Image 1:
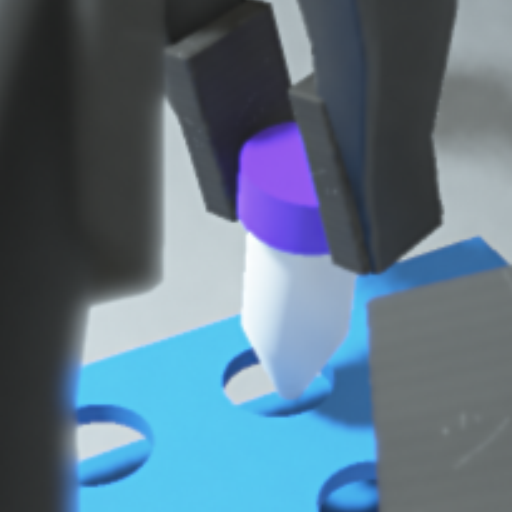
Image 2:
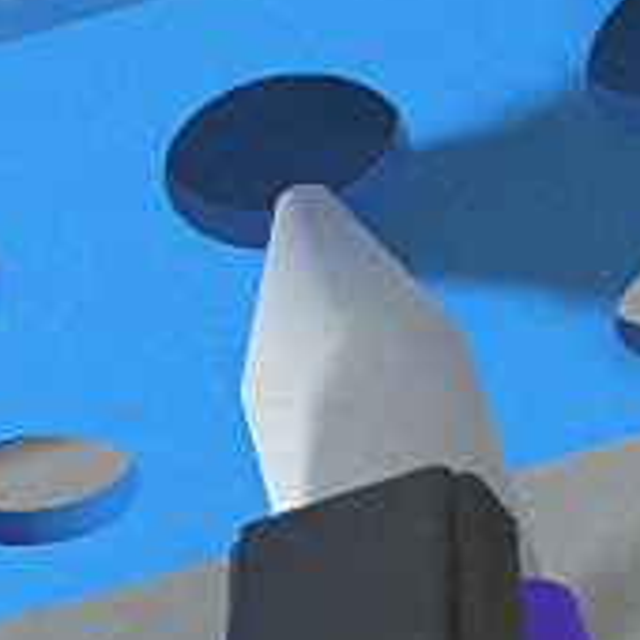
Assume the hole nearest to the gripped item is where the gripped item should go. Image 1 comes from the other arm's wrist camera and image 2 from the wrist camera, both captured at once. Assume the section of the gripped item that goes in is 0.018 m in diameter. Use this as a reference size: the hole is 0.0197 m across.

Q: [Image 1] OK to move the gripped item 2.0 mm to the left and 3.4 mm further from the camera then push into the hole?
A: No. Swing the gripped item's back end 3.7 degrees to the left and 3.9 degrees further from the camera, pivoting on its tip. Then make that move, and push it straight in.
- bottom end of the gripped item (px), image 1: [289, 390]
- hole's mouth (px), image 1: [278, 379]
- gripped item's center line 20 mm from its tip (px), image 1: [297, 304]
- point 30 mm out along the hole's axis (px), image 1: [278, 239]
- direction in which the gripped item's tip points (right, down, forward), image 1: [-0.10, 0.80, 0.59]
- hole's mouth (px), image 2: [289, 167]
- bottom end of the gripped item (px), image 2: [303, 201]
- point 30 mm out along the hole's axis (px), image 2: [372, 487]
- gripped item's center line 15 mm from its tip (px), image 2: [351, 359]
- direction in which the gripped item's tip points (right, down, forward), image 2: [-0.29, -0.91, 0.31]
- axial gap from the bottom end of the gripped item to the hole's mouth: 0.4 mm
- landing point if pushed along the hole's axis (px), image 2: [303, 198]
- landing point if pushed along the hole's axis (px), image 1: [289, 391]
